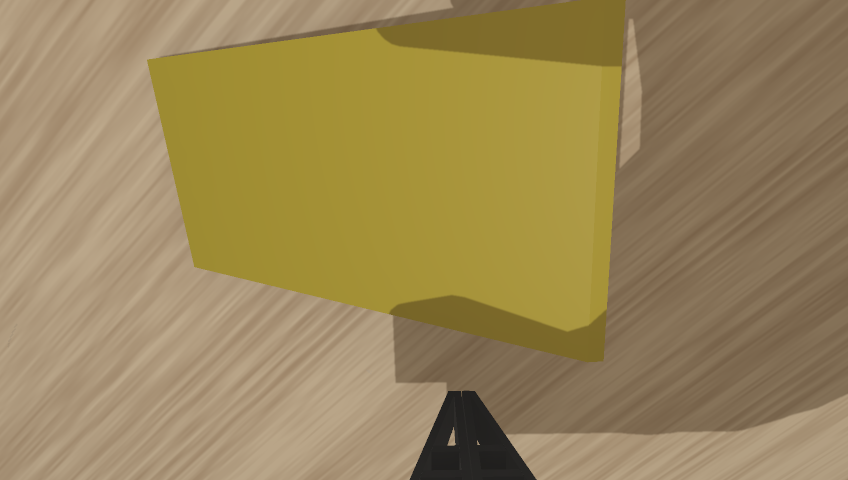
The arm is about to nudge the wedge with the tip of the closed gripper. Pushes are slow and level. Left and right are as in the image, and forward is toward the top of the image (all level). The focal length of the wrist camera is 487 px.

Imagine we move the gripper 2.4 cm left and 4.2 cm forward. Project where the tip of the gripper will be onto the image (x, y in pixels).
(342, 224)

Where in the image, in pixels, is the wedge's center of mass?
(400, 167)

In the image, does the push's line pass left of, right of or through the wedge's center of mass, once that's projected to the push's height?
Left of it

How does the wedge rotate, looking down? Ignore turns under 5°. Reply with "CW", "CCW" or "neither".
CW

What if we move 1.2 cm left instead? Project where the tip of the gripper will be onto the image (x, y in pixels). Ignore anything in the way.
(405, 406)

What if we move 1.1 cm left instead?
(412, 406)
